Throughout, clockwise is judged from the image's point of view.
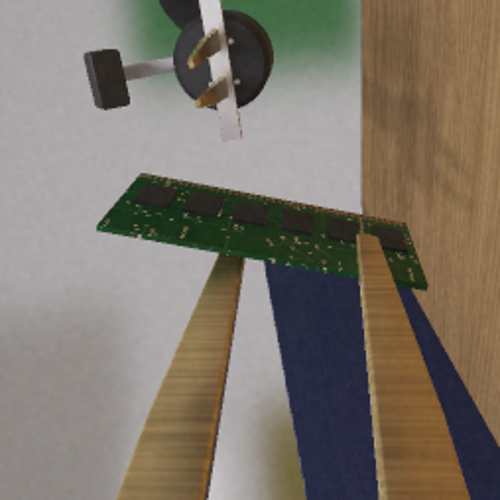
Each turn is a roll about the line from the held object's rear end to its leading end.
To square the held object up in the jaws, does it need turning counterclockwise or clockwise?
Counterclockwise
